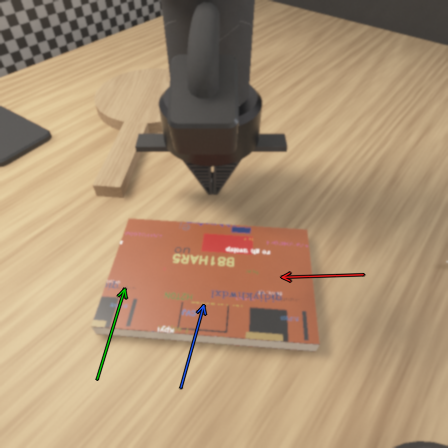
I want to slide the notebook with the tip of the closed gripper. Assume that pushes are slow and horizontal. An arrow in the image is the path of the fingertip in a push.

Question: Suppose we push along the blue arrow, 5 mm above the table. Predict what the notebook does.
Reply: It slides along with almost no turn.
